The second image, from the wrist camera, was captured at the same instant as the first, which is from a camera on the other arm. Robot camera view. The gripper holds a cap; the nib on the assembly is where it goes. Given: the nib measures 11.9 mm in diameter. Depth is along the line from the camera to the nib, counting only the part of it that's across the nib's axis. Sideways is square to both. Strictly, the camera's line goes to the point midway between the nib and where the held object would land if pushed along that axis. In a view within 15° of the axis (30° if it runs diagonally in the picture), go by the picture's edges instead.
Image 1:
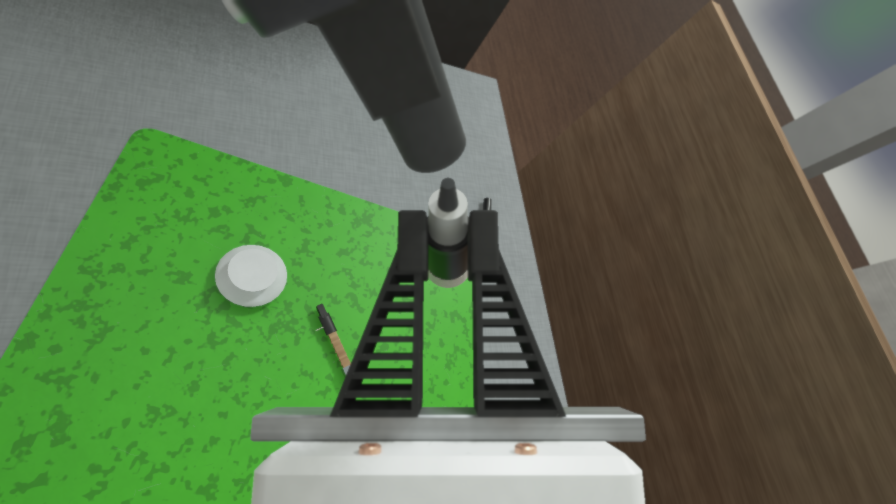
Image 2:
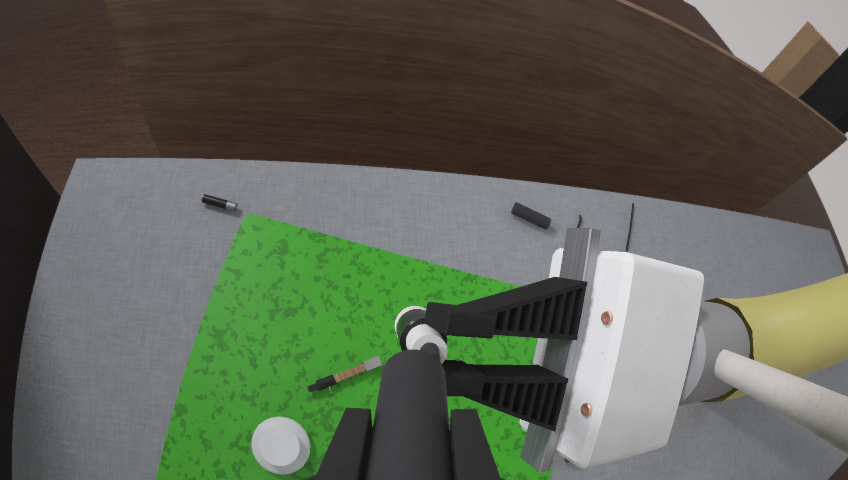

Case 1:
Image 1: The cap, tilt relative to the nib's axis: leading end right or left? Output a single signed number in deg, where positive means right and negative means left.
+15.7
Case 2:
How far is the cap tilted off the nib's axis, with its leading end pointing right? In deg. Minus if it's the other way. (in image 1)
+15.7
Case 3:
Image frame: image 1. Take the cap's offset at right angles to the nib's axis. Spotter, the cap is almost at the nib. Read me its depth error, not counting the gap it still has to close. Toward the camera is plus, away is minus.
-6 mm
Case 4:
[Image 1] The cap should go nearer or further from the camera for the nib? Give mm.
Nearer, 6 mm.
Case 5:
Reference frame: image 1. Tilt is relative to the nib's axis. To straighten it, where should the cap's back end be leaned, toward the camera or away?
It should be leaned toward the camera.
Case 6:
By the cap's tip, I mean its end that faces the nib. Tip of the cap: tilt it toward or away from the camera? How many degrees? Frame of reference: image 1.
Away, 4.9°
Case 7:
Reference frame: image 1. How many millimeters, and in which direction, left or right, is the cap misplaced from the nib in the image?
3 mm, left
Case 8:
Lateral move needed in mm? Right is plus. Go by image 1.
3 mm
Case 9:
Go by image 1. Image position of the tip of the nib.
[448, 183]
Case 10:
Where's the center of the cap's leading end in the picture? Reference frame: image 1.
[434, 148]
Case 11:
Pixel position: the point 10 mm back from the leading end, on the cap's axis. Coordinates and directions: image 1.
[421, 117]
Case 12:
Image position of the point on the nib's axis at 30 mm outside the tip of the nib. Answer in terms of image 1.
[448, 88]
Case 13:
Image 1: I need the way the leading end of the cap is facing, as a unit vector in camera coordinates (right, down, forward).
[0.27, 0.50, 0.82]
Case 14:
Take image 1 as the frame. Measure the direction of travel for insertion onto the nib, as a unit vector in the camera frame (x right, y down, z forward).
[0.00, 0.46, 0.89]
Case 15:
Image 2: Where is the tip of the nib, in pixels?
[434, 360]
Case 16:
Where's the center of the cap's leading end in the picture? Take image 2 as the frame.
[413, 375]
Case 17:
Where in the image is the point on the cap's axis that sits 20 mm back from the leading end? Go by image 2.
[411, 424]
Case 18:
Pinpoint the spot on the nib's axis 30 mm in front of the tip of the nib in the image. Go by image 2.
[455, 398]
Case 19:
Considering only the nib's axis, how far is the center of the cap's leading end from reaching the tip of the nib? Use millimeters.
6 mm
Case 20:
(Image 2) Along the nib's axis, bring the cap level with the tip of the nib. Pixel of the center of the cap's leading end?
[411, 368]
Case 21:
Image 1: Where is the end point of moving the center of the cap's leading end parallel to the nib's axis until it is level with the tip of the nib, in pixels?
[435, 165]
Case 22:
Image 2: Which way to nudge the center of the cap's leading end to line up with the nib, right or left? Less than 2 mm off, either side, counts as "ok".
right
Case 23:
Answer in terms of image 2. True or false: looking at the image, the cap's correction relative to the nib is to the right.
True
